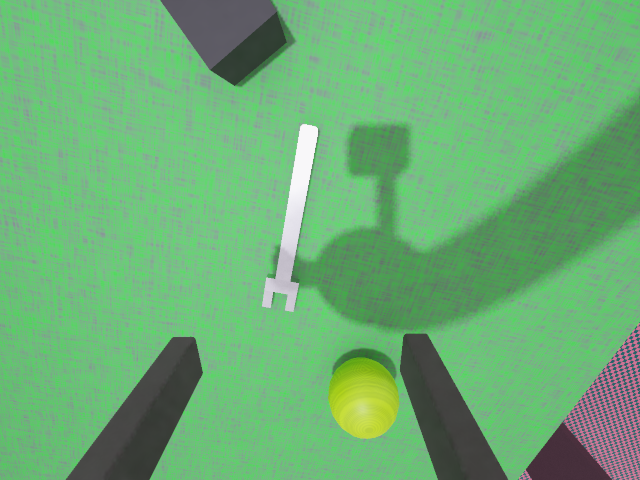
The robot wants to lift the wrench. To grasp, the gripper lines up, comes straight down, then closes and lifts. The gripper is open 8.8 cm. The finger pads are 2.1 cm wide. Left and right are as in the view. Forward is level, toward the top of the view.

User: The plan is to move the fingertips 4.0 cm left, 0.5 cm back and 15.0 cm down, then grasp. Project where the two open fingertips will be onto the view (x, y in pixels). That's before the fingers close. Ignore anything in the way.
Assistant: [223, 244] and [314, 242]

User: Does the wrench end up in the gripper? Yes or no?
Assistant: Yes
